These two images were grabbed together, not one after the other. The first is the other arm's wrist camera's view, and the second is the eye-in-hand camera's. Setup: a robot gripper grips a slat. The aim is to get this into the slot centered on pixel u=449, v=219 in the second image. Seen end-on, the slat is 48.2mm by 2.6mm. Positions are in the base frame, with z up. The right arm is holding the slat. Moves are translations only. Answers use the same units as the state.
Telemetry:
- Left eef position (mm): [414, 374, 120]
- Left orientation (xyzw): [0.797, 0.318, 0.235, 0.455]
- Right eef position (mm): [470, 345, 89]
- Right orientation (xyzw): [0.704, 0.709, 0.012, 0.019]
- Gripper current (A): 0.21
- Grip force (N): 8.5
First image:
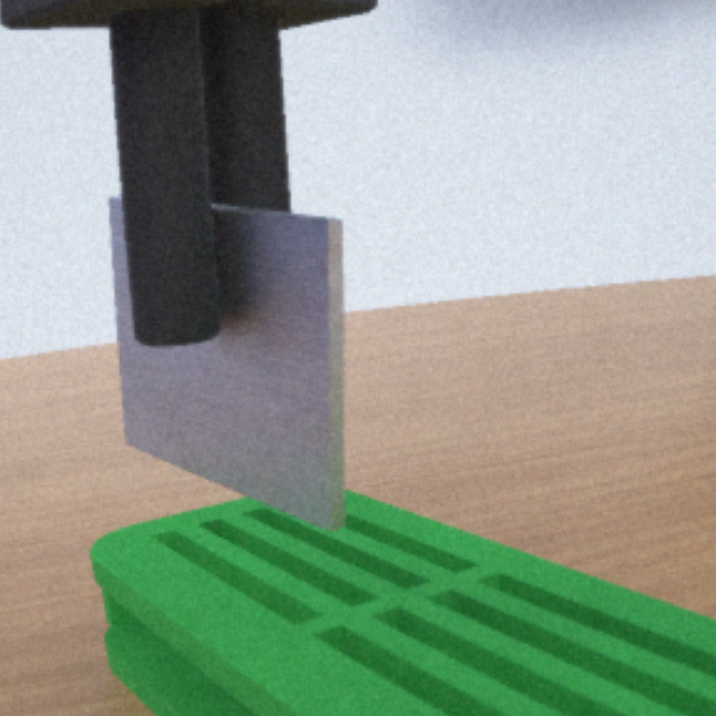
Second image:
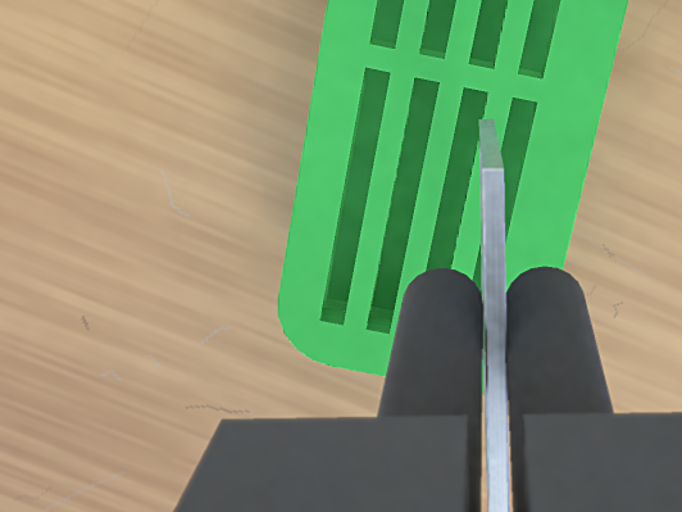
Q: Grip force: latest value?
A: 8.5 N
